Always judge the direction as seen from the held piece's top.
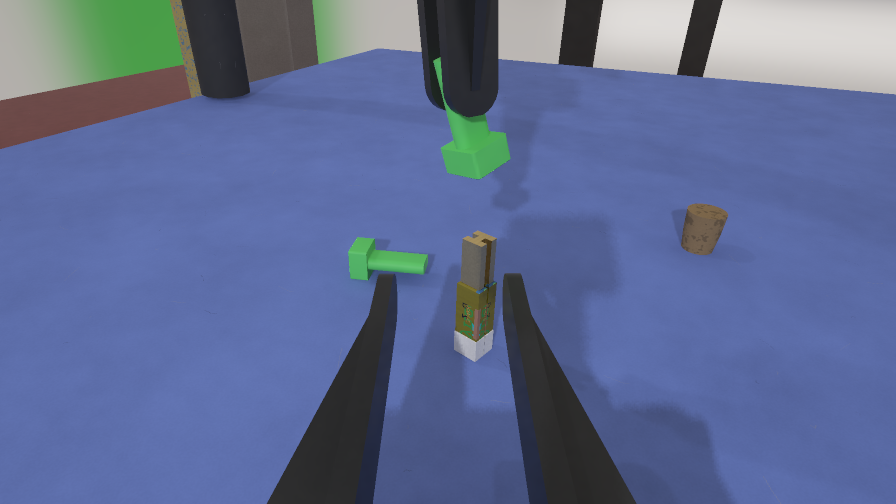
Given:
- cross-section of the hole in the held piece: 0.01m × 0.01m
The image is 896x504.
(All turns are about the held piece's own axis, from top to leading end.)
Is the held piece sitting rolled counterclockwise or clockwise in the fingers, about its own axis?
Counterclockwise
